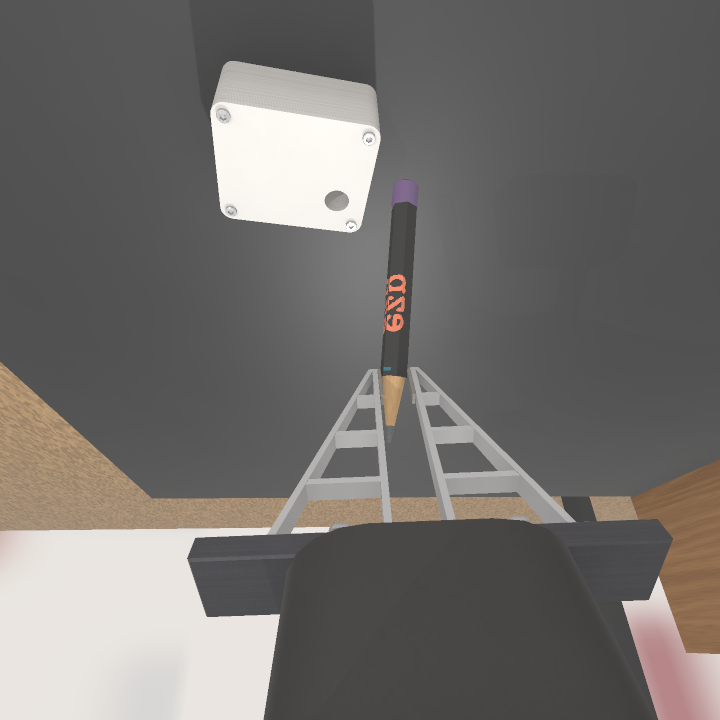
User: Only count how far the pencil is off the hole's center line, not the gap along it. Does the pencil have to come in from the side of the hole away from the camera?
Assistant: No
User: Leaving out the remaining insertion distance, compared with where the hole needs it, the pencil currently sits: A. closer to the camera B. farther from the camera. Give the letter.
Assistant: A
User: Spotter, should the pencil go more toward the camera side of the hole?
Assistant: No
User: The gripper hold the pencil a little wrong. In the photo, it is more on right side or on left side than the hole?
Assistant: Right side
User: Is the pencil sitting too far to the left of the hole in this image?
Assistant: No
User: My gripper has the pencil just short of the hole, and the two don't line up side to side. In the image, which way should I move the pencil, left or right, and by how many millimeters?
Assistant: Left, 32.7 mm
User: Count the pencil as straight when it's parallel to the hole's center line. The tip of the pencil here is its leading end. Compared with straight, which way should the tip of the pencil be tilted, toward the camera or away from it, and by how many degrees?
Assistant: Away from the camera, 20°
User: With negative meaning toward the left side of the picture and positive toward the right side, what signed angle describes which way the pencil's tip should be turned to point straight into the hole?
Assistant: -8°
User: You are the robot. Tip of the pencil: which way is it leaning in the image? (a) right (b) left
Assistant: a
